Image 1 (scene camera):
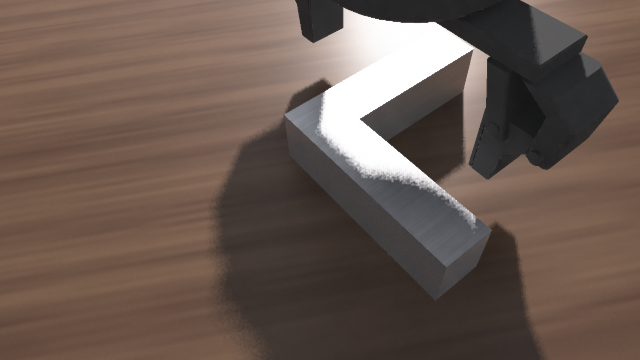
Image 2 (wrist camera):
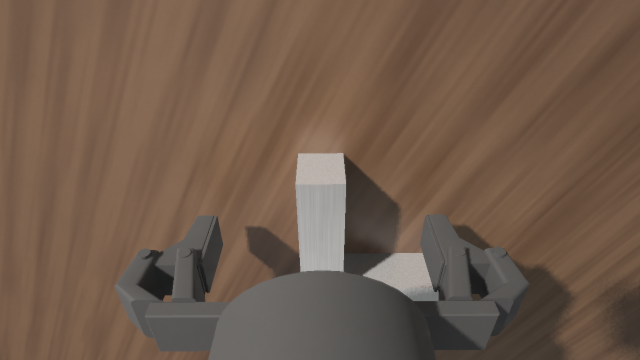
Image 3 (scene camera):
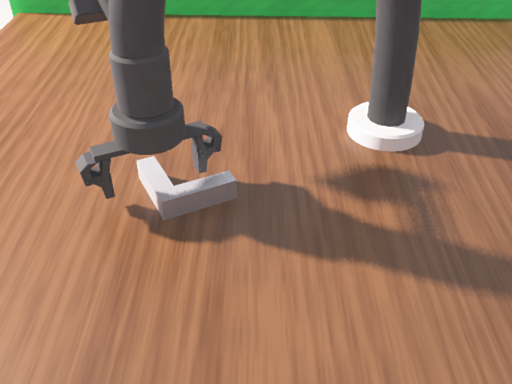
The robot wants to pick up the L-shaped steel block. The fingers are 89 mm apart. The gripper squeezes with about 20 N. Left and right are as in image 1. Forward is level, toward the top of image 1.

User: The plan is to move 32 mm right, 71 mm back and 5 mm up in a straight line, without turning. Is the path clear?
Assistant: No
